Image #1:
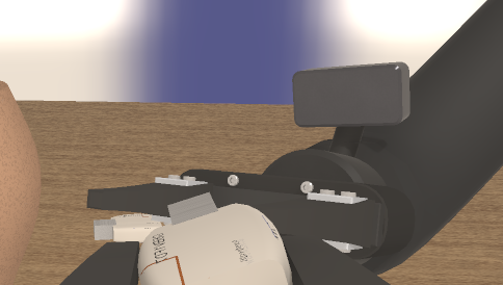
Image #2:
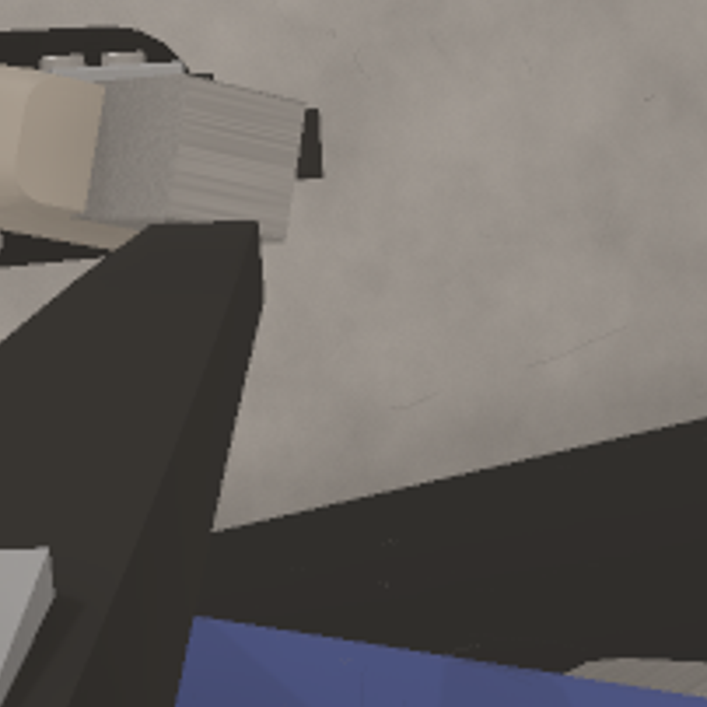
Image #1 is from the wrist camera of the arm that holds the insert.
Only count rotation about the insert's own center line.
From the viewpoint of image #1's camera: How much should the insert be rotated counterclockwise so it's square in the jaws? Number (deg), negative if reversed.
-14
